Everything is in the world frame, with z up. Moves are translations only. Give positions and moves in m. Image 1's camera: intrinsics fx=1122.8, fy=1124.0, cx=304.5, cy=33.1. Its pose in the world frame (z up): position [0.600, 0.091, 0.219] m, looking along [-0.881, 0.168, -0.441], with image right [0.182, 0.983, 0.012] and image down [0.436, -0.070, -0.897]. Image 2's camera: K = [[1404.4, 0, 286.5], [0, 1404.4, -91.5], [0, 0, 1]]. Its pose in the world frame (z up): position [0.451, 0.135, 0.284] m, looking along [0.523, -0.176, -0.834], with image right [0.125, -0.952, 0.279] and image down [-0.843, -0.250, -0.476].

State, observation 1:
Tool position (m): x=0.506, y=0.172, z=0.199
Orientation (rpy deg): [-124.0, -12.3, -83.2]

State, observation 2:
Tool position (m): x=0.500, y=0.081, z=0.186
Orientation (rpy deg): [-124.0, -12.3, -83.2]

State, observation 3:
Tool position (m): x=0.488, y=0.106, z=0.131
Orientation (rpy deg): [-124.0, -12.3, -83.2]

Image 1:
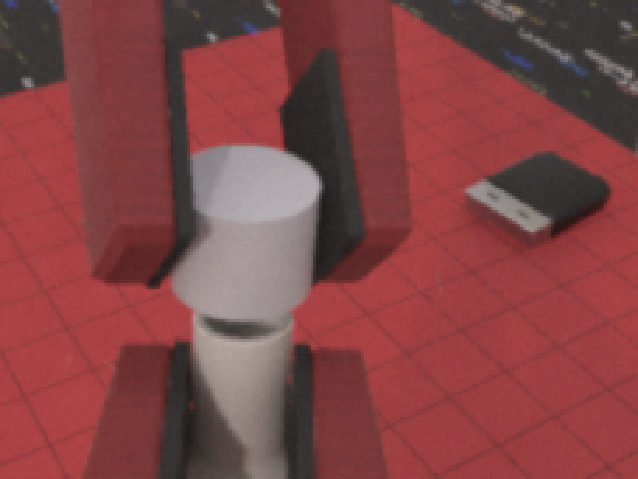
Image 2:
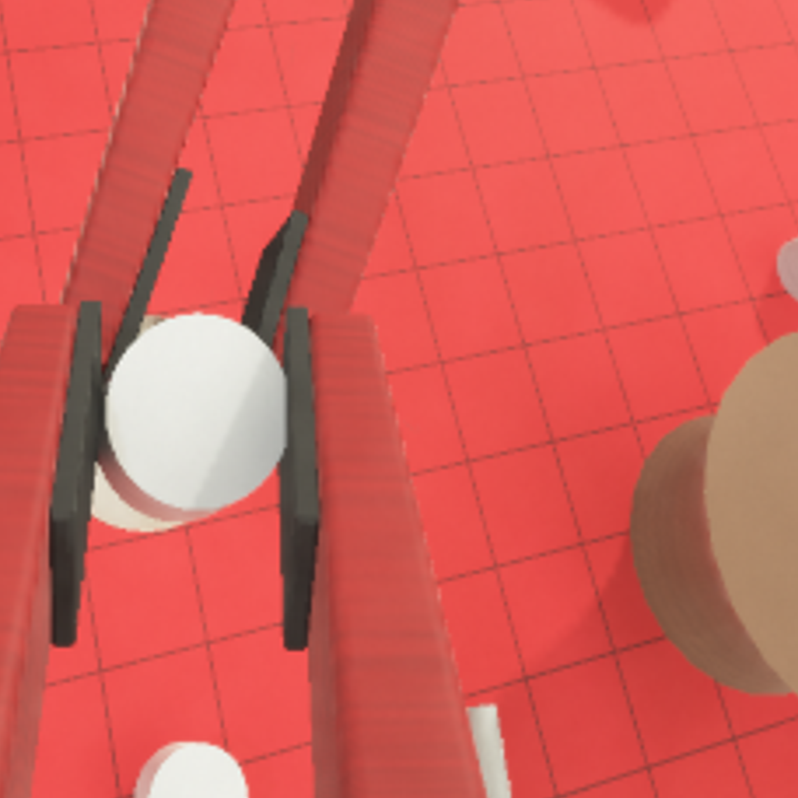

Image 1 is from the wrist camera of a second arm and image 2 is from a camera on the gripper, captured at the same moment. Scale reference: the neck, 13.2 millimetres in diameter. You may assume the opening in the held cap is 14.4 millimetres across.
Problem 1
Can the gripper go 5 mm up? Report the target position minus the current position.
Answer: x=0.000, y=0.000, z=0.005

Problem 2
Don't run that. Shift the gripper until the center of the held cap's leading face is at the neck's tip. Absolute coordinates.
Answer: x=0.490, y=0.106, z=0.127
